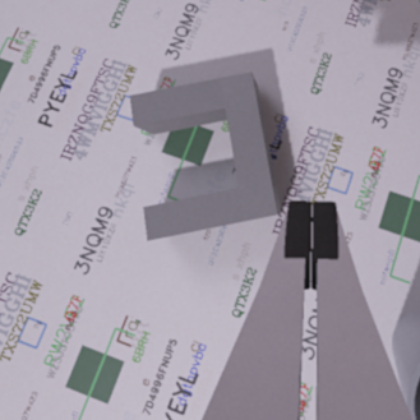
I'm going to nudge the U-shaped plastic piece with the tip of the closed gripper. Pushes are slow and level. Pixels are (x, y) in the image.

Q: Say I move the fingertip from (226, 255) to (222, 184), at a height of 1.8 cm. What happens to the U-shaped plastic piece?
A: It slides along with almost no turn.
